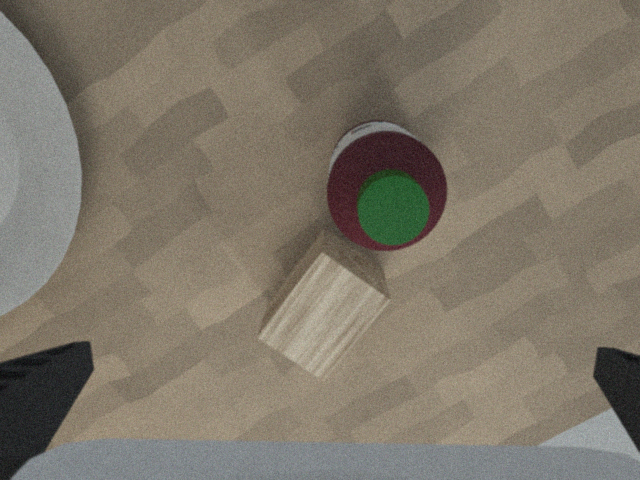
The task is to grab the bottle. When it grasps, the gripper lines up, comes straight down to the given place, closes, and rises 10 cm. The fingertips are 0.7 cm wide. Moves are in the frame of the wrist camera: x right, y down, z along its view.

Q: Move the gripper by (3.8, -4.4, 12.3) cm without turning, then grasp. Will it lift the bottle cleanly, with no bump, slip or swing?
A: Yes.

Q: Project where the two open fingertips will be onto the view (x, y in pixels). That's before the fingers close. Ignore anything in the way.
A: (296, 195) and (538, 195)

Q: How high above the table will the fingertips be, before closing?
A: 8.7 cm

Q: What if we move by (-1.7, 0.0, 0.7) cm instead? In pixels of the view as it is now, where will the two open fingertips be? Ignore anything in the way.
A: (29, 348) and (498, 354)

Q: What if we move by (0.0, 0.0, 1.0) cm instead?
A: (109, 346) and (573, 352)

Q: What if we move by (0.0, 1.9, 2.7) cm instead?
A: (135, 405) and (540, 411)
